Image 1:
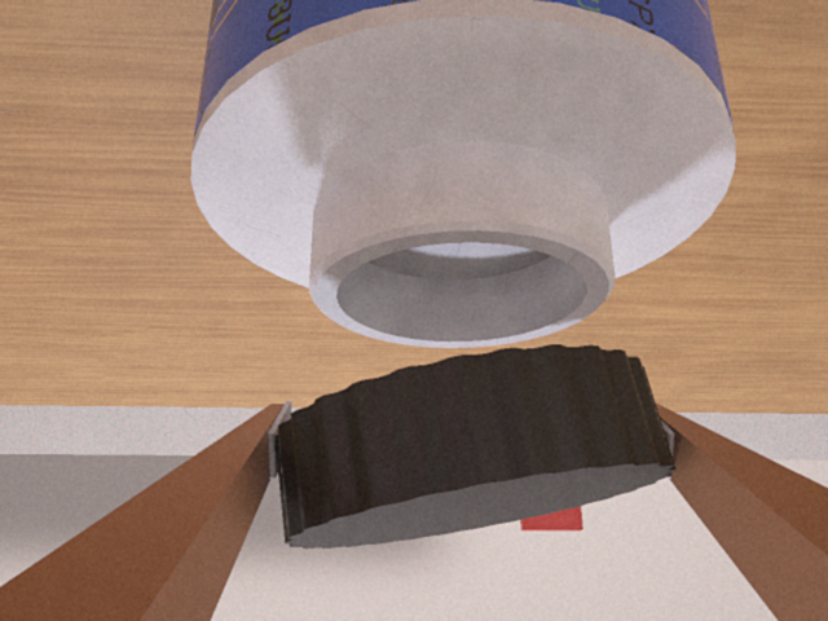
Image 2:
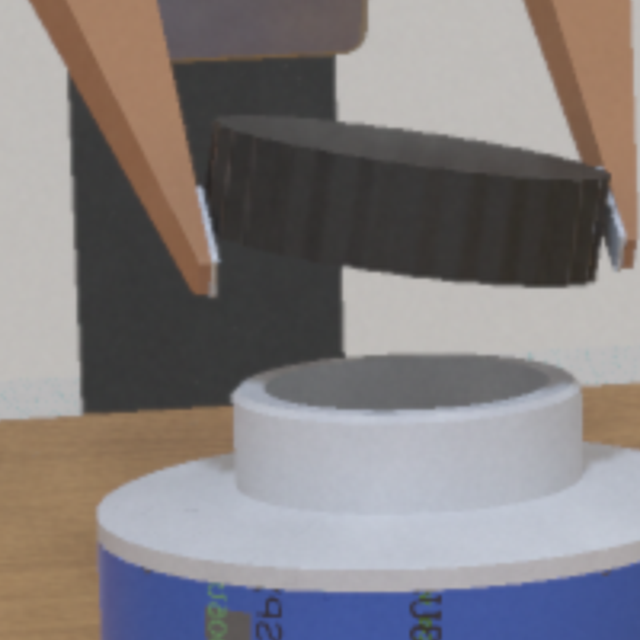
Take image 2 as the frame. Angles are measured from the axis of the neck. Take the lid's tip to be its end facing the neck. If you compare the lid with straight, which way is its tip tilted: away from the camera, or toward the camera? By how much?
Toward the camera, 2 degrees

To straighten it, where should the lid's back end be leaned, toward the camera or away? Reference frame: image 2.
It should be leaned toward the camera.

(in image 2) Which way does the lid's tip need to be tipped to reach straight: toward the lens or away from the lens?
Away from the lens, by 2°.

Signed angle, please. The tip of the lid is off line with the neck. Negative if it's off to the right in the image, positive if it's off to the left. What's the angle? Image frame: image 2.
9°
